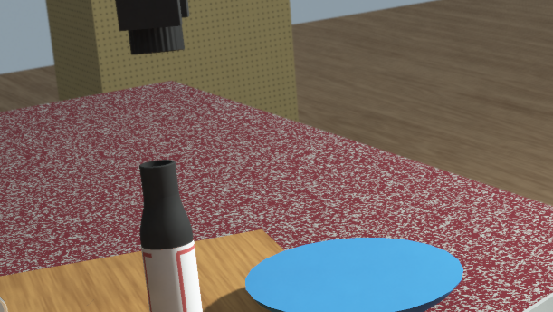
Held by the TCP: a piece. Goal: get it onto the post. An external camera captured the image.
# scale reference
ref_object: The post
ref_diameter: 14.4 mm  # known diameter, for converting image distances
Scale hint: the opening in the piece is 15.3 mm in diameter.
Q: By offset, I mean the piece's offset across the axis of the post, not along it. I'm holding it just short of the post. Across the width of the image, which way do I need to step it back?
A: To the left.
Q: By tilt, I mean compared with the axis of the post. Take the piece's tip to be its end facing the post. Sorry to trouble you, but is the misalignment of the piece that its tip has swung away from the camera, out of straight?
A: No
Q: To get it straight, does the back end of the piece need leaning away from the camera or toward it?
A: Toward the camera
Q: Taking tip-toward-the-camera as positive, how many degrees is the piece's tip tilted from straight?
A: 7 degrees
